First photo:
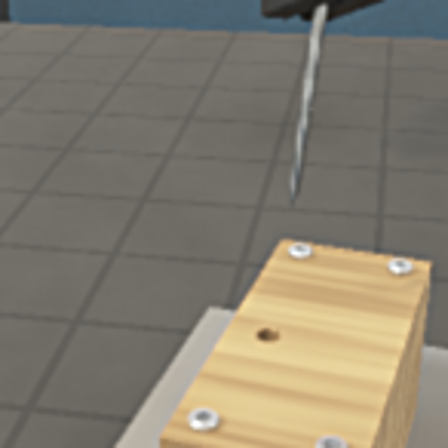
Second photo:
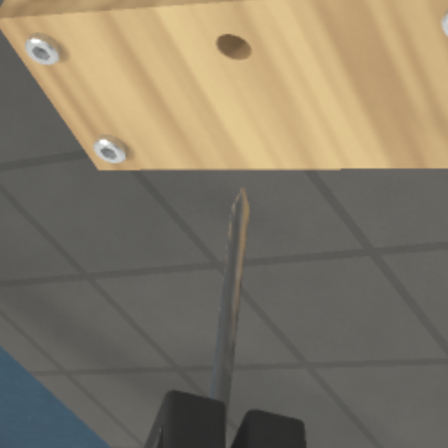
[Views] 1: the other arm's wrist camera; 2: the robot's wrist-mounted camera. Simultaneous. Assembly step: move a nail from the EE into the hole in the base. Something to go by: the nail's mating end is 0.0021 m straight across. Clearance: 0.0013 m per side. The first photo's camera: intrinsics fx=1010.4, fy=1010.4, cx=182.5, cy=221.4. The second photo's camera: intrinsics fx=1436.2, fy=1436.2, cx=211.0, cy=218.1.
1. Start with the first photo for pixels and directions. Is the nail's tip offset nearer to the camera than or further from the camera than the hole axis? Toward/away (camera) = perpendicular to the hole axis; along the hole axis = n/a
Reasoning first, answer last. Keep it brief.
The first photo: tip at [291, 207], hole at [268, 334]
The second photo: tip at [242, 188], hole at [233, 48]
Let g be the gap along the axis, d the offset away from the first photo's camera, and s the offset to the right in the first photo
s ≈ 3.4 mm
In the first photo it looks 22.9 mm out along the axis: 0.84 g + 0.54 d - 0.01 s = 22.9
In the second photo it looks 14.3 mm out along the axis: 0.78 g - 0.51 d + 0.36 s = 14.3
Solving: g = 22.1 mm, d = 8.1 mm
Answer: Further
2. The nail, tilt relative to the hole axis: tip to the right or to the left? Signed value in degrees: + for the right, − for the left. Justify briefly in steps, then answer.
Tip at [291, 207]
30 mm back along its center line: [316, 39]
If it were straight, that would be at [296, 44]
The difference has a component of 20.3 px to the right
At about 5.94 px/mm, that's 20.3 / 5.94 = 3.4 mm
Its back end leans asin(3.4 / 30) = 7° that way, so its tip points to the left
Answer: -7
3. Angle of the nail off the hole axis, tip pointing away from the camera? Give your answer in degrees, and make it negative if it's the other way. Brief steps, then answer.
If it were straight, the nail would be seen about 65° from end-on
It's seen about 77° from end-on
Its back end leans 77 - 65 = 12° further from the camera, so its tip points nearer to the camera
Answer: -12
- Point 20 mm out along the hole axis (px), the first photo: [271, 237]
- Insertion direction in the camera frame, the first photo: [0.02, 0.90, 0.44]
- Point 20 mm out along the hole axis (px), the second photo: [180, 168]
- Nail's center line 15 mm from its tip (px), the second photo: [231, 295]
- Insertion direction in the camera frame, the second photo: [0.33, -0.78, 0.53]
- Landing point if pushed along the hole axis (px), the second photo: [298, 51]
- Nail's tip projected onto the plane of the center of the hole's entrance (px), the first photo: [288, 312]
